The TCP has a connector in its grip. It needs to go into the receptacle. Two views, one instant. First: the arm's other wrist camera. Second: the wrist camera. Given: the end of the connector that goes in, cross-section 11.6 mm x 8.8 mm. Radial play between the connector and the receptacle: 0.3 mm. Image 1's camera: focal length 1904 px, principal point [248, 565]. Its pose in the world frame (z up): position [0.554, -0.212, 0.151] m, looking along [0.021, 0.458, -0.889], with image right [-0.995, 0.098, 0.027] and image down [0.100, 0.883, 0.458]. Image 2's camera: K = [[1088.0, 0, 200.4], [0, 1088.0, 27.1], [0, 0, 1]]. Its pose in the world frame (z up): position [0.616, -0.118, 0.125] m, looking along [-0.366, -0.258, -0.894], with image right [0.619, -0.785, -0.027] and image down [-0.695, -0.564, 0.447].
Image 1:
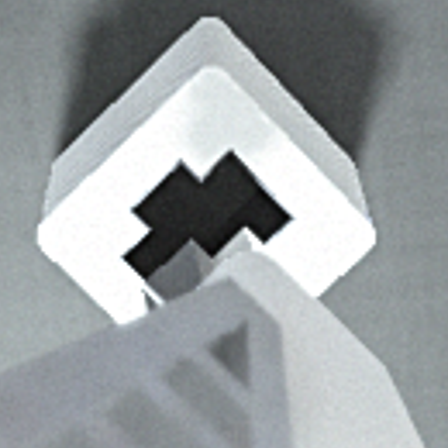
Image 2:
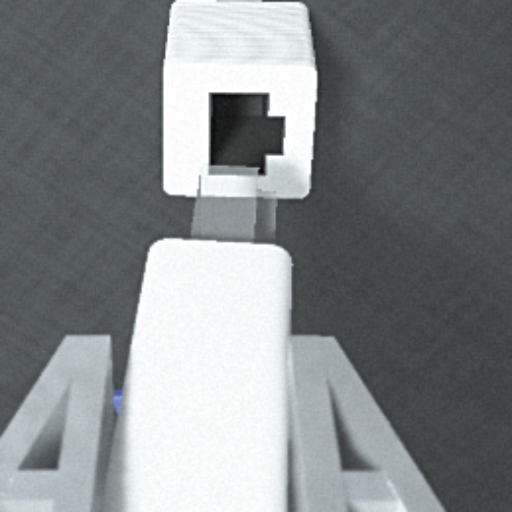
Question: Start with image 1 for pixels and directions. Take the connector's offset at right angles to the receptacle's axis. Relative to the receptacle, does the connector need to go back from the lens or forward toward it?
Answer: Forward toward the lens, 1 mm.
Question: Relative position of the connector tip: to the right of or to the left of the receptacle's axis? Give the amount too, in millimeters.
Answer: right, 1 mm
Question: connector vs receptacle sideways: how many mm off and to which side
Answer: 1 mm, right
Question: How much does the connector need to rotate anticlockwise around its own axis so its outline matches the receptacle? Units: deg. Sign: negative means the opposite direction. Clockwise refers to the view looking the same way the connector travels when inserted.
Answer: -1
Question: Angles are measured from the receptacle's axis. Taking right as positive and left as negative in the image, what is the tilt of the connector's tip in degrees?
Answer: -5°
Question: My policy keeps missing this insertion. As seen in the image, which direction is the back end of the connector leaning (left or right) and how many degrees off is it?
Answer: Right, 5 degrees
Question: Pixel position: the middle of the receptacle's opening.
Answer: [206, 238]
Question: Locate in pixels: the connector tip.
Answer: [219, 312]
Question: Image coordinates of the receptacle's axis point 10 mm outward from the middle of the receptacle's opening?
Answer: [207, 278]
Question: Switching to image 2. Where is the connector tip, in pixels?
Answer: [229, 204]
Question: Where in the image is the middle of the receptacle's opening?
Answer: [238, 134]
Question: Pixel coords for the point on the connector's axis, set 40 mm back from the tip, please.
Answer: [198, 502]
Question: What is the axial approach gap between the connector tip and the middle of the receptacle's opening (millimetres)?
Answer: 15 mm
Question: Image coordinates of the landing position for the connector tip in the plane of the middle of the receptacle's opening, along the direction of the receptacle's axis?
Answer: [229, 134]
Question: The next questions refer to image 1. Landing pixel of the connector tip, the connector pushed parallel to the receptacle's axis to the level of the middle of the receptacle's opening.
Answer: [216, 247]
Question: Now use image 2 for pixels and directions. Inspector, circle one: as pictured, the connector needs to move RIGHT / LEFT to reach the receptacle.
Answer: Right
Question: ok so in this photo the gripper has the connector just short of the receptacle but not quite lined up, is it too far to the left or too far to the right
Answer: too far to the left
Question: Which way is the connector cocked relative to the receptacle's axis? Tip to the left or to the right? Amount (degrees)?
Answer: right, 4°
